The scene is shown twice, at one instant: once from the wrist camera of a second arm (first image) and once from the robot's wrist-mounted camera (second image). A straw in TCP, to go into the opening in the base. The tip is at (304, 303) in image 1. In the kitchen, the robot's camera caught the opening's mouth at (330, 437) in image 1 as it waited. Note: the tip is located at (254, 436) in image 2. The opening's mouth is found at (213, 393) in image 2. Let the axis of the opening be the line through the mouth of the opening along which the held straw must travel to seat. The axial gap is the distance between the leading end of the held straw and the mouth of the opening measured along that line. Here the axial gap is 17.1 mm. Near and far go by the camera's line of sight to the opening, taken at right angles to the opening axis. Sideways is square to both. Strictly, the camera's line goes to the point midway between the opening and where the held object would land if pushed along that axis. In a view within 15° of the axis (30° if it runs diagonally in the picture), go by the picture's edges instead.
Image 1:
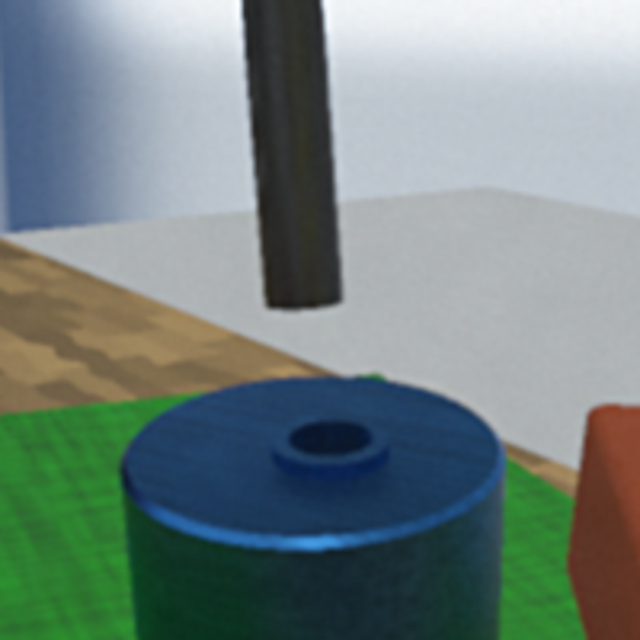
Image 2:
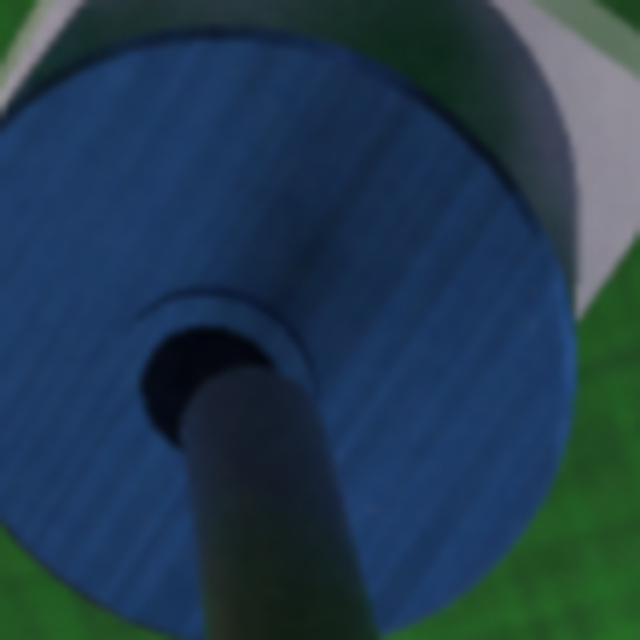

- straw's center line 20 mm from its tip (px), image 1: (292, 147)
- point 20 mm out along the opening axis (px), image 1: (326, 293)
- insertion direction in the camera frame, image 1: [0.01, 0.92, 0.39]
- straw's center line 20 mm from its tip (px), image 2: (270, 525)
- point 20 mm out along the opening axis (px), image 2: (182, 480)
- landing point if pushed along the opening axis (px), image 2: (275, 364)
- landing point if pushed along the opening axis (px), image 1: (308, 423)

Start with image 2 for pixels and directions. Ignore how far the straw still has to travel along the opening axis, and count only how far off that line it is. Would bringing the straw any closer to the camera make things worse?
Yes

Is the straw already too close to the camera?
Yes

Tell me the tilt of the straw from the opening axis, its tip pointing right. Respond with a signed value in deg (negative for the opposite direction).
-8

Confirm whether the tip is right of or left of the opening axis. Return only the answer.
right

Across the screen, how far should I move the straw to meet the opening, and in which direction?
4 mm to the left

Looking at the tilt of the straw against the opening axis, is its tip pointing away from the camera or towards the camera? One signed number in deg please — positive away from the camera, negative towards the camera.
5

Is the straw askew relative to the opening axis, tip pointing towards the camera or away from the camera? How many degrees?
5° away

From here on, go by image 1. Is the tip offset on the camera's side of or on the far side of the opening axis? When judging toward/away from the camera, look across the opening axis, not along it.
far side

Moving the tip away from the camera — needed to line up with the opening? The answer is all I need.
no

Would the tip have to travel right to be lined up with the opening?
yes

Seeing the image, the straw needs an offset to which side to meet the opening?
The right
